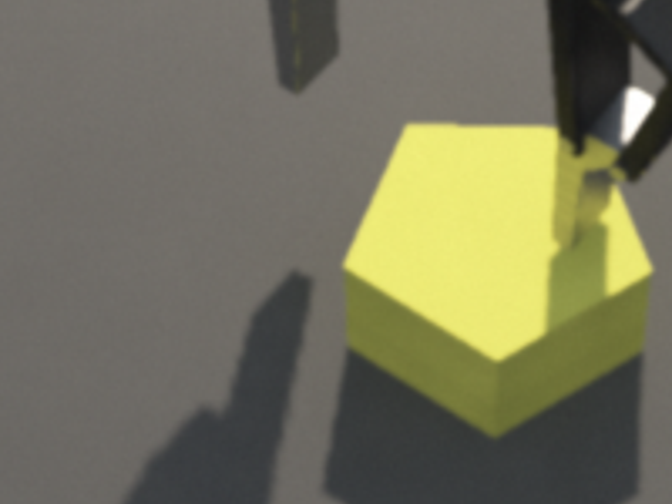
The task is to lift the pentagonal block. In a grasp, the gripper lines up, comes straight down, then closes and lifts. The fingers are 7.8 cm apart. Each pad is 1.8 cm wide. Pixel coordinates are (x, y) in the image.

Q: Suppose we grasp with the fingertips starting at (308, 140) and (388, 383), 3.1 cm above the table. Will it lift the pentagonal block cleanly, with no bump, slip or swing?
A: No.
